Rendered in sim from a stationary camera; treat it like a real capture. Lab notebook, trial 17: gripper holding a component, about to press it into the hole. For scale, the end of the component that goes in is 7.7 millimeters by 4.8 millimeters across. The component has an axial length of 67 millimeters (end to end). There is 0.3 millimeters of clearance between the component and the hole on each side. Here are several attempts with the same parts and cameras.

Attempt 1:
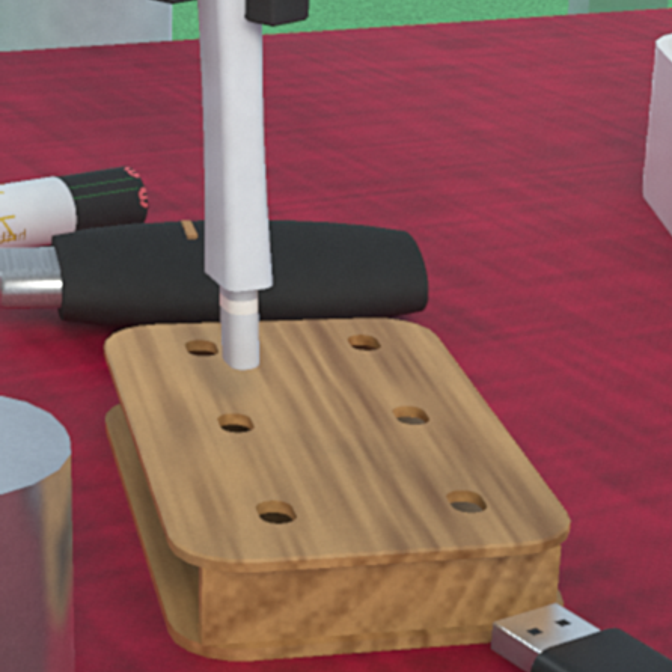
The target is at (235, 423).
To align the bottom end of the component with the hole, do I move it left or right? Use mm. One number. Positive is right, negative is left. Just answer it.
-1
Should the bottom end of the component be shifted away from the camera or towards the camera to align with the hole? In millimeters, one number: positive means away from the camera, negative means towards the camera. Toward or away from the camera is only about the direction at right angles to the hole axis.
+1
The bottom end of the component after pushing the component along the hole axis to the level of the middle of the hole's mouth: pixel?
(239, 425)
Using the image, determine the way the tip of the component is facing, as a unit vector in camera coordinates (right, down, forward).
[-0.03, 0.91, 0.40]

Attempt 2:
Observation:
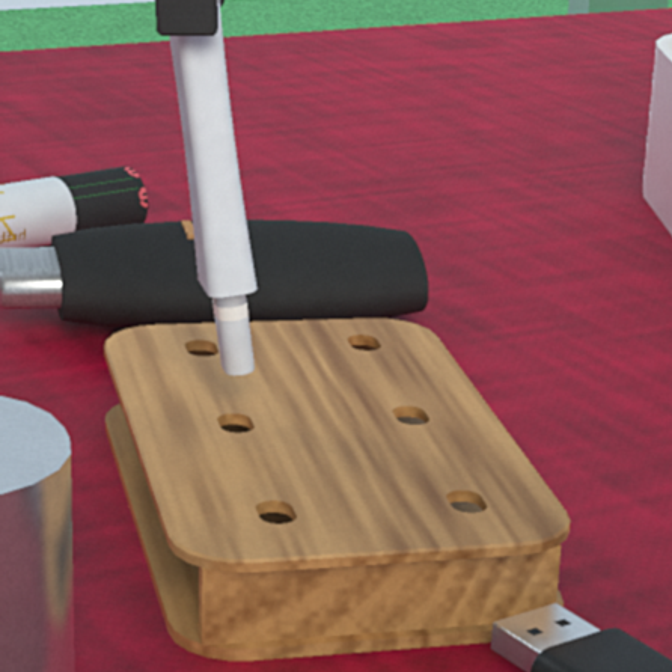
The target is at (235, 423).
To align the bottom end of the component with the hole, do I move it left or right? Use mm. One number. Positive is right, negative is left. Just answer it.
0
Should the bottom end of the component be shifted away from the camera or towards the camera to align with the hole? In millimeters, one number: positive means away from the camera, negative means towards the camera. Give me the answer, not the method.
0
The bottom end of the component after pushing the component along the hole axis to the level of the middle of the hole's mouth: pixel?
(237, 422)
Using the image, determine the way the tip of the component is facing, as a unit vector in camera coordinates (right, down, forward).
[0.06, 0.92, 0.40]

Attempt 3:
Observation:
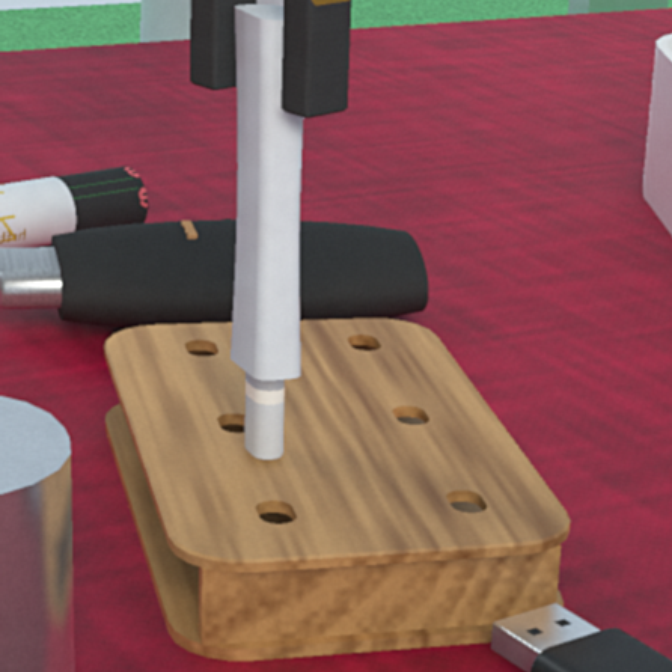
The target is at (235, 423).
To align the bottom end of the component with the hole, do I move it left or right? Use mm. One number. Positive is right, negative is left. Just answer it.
-4
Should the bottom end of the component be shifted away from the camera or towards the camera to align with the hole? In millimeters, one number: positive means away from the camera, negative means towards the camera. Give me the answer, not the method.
+12
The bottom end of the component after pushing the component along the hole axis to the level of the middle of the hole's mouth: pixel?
(263, 453)
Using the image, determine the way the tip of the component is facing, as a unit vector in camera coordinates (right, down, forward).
[-0.06, 0.93, 0.37]

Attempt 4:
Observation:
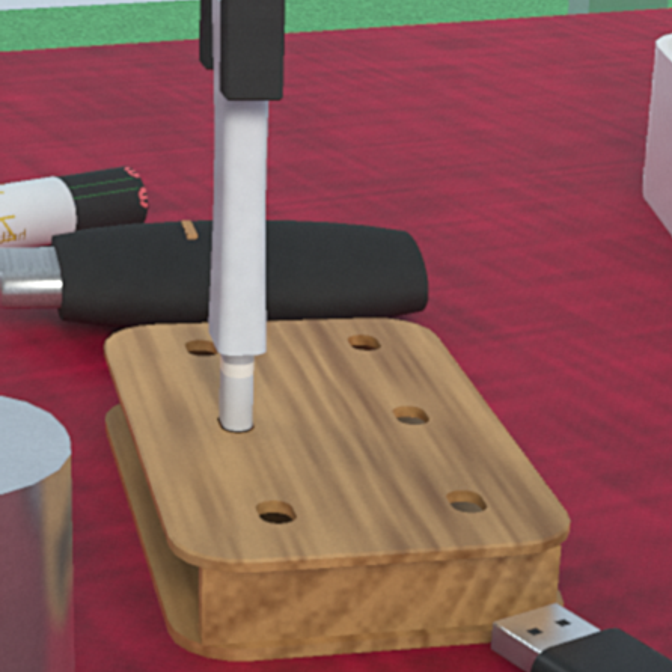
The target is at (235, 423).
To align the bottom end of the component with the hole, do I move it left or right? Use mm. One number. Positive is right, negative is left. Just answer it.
0
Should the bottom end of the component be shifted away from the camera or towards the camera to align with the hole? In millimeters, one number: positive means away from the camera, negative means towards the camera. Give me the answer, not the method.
0
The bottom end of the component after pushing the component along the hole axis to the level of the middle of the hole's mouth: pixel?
(235, 423)
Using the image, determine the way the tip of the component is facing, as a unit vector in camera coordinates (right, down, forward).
[-0.07, 0.91, 0.41]

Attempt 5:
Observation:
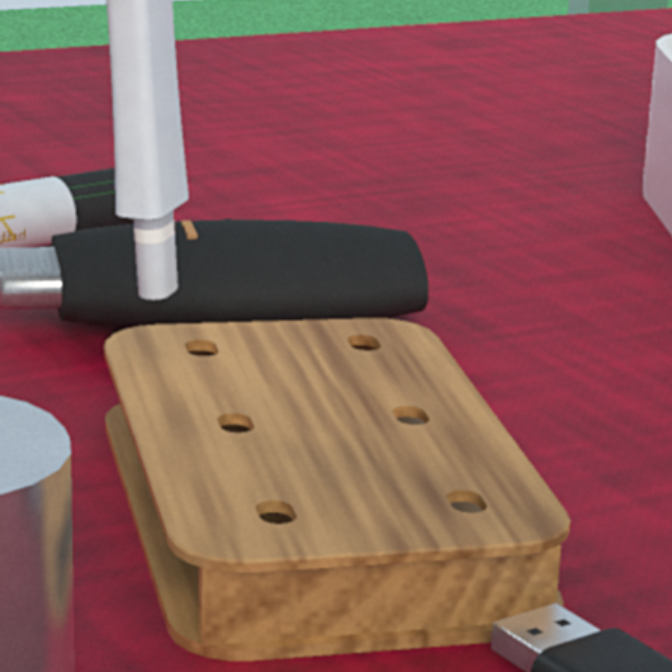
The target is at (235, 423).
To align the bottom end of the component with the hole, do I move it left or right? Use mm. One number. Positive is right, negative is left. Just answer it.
+12
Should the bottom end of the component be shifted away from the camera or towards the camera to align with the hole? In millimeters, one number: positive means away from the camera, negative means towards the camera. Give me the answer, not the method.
-2
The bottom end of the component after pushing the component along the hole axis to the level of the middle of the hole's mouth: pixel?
(158, 417)
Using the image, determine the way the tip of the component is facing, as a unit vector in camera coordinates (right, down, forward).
[-0.01, 0.91, 0.42]

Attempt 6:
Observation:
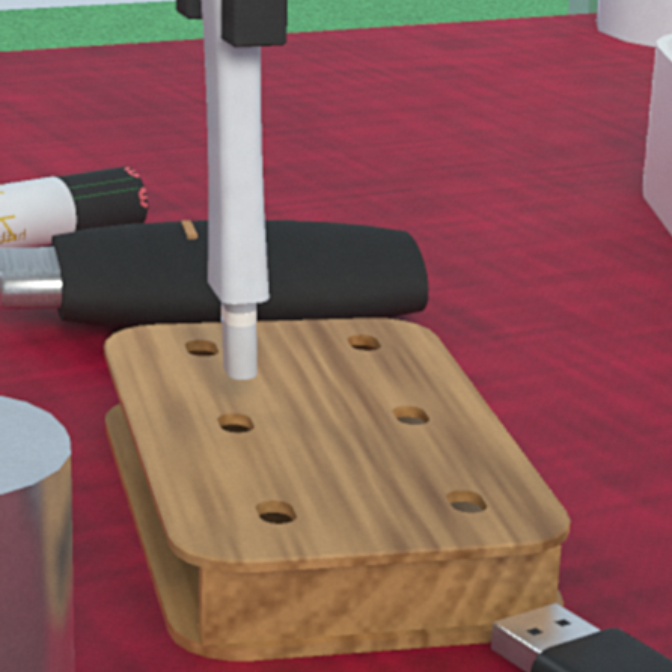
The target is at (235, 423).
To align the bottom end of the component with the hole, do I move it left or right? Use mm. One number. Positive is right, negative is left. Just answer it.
-1
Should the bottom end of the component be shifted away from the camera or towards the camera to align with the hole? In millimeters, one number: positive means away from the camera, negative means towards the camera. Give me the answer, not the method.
-5
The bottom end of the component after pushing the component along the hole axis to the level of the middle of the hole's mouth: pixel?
(239, 412)
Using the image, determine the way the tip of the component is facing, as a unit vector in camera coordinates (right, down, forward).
[-0.04, 0.91, 0.42]
